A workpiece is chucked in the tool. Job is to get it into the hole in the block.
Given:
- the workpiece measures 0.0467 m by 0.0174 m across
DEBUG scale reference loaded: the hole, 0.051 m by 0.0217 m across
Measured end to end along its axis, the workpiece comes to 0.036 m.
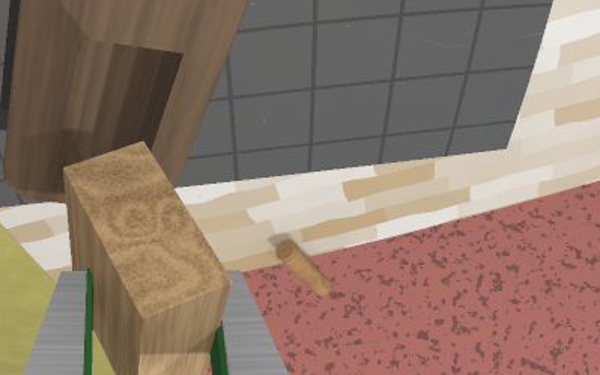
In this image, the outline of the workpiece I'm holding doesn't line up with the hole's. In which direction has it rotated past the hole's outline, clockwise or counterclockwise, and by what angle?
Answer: Counterclockwise, 10°.

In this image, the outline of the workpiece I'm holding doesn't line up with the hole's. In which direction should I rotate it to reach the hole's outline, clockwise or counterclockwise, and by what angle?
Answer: Clockwise, 10°.

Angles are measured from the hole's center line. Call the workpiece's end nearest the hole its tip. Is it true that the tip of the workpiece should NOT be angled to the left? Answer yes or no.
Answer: yes

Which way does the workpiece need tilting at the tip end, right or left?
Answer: Right

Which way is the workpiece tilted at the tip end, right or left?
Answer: Left

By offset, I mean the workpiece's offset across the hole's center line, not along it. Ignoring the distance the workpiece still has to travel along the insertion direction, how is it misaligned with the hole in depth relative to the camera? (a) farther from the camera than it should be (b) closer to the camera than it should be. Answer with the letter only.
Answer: a

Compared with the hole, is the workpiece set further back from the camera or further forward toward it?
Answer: Further back

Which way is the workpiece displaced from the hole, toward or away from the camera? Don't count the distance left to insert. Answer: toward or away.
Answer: away

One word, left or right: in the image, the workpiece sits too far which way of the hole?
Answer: left

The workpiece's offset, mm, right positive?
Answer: -1.1 mm
